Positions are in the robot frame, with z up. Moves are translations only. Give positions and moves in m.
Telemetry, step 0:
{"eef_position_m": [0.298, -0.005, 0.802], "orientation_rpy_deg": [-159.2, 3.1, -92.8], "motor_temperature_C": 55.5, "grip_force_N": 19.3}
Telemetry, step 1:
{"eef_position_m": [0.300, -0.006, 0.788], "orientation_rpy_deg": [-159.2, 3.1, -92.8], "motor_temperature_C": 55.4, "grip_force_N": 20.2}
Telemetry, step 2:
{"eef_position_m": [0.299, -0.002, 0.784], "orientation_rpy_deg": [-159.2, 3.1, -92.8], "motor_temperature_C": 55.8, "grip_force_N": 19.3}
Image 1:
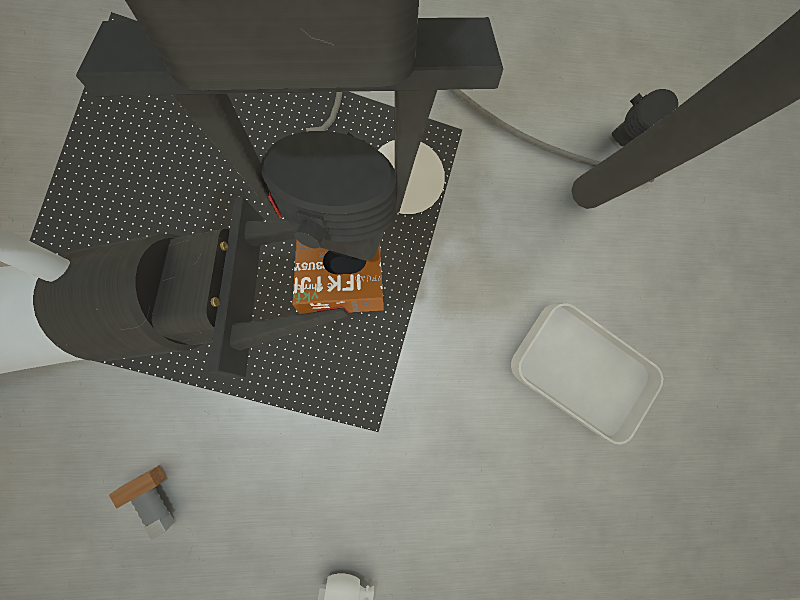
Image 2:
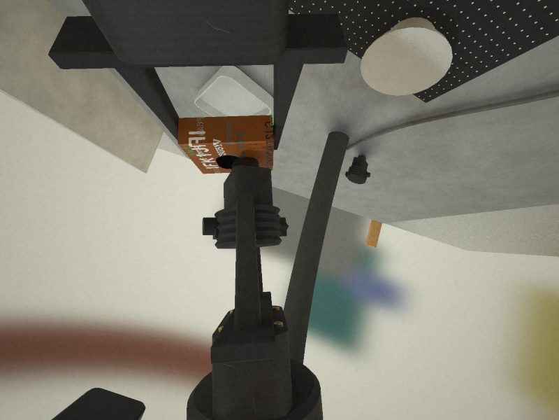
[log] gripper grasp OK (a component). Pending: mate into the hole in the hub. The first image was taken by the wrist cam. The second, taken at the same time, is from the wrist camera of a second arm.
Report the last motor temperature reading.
55.8 C
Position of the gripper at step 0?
[0.298, -0.005, 0.802]
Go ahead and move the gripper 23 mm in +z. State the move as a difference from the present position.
[0.000, 0.000, 0.023]
